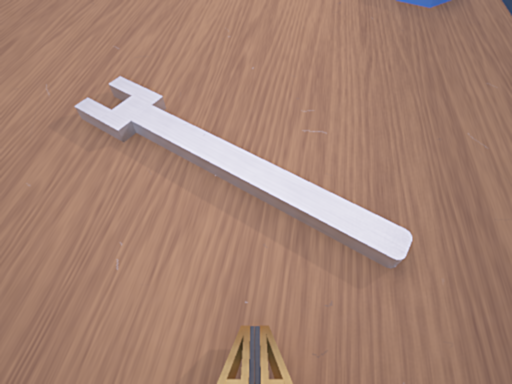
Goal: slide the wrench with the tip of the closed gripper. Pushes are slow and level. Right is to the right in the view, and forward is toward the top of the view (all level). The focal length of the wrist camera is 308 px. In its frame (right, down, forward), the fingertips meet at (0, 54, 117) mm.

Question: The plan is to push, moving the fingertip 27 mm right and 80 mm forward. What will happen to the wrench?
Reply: It slides, and turns counterclockwise by about 15° (seen from above).

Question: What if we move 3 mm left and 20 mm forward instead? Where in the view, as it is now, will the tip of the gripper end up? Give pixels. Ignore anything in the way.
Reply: (246, 282)

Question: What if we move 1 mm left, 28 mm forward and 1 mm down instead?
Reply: (253, 266)
